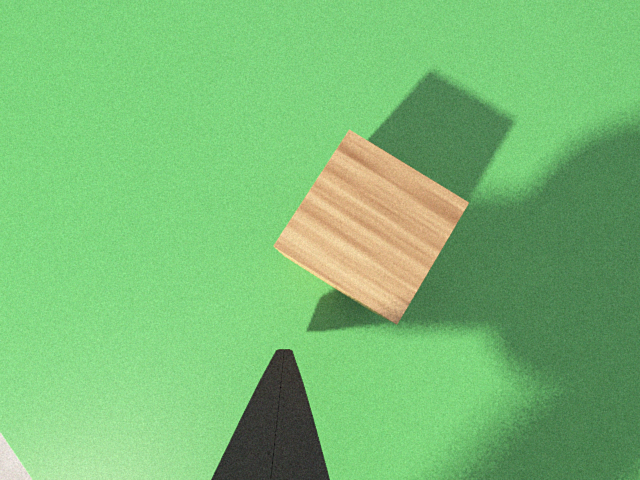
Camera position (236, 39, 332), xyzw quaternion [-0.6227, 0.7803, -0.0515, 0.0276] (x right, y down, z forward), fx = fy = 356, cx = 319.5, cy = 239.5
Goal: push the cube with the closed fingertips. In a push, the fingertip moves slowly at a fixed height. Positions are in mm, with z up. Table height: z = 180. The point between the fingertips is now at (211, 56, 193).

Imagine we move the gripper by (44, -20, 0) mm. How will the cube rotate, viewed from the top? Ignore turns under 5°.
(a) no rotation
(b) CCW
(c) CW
c
